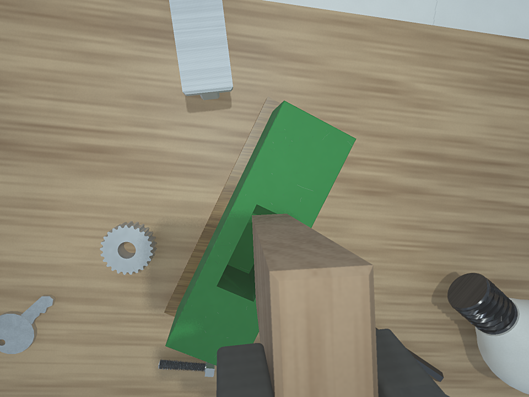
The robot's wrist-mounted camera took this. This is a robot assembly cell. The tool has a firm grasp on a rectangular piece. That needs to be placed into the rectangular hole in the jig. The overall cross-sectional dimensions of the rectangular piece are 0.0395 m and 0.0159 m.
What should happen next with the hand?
Tilt the rectangular piece's rear end 7° away from the camera, pivoting on its tip. Turn it 28° clockwise, as seen from its rear end. Move the rectangular piece 7 mm left and 3 mm towards the camera. Then guide it straight in.

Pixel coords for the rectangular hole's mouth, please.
x=255, y=253

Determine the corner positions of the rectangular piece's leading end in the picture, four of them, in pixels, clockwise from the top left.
x=254, y=217, x=283, y=216, x=287, y=296, x=258, y=298

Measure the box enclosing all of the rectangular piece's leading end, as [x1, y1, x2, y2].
[254, 216, 287, 298]

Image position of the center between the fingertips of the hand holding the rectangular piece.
x=306, y=355

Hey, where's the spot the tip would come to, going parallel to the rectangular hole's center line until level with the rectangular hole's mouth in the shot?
x=269, y=254

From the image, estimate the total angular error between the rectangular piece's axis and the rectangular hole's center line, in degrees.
7°
